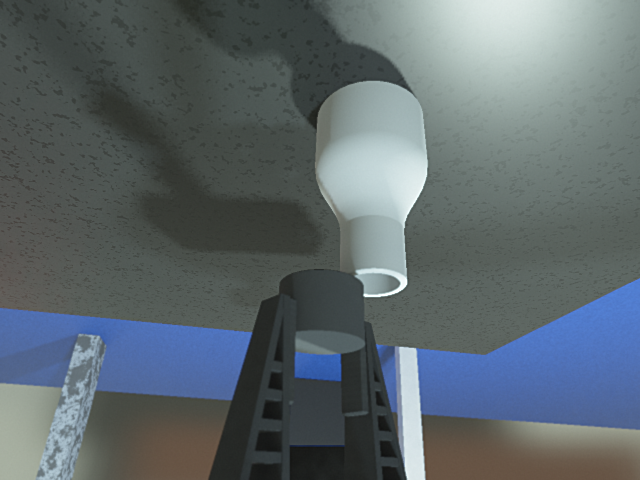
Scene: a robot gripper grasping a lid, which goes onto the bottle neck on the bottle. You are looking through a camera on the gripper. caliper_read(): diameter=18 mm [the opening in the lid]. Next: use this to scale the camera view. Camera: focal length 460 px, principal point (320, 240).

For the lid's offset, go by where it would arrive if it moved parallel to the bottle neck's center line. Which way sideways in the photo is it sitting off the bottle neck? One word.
left
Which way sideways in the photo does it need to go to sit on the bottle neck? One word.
right
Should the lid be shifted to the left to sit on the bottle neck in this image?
No
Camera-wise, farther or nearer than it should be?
Nearer
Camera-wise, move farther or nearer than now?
Farther
